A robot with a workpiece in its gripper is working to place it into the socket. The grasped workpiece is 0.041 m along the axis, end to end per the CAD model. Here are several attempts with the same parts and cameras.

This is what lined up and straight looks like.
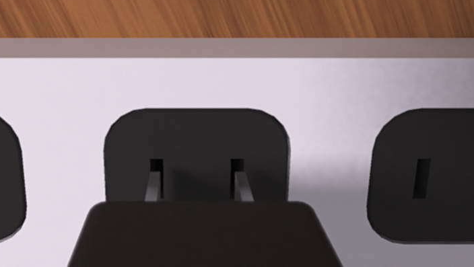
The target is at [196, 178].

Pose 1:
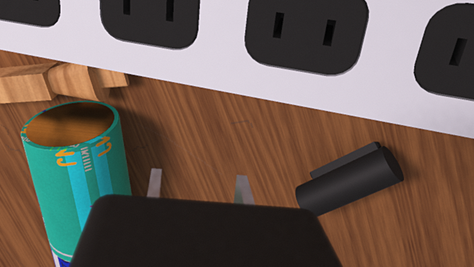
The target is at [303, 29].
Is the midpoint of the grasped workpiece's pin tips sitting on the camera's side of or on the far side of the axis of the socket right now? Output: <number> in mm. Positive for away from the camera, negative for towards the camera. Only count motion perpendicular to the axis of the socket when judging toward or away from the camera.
+7

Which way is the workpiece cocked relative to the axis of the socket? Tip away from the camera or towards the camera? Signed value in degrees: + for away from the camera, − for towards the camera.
+17

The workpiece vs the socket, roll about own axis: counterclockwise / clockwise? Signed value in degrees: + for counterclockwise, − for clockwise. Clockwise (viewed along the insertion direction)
0
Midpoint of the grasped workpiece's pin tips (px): [197, 190]
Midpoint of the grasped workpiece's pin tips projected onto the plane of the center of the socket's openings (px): [264, 42]
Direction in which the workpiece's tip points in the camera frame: [0.00, -0.25, 0.97]

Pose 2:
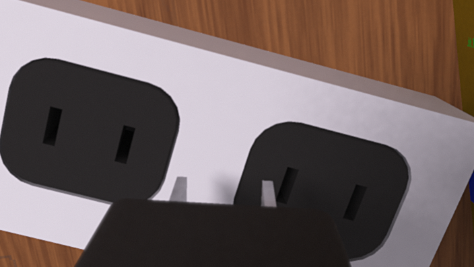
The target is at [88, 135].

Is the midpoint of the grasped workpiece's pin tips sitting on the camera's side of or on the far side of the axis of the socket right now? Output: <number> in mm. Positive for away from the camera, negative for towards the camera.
+2

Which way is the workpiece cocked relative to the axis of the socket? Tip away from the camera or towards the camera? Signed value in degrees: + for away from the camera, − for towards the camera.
+1

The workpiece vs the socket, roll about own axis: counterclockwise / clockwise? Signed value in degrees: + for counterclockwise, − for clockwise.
+15
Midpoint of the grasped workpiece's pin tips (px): [224, 197]
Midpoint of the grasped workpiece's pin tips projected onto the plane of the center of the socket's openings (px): [218, 166]
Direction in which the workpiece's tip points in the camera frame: [0.12, -0.21, 0.97]
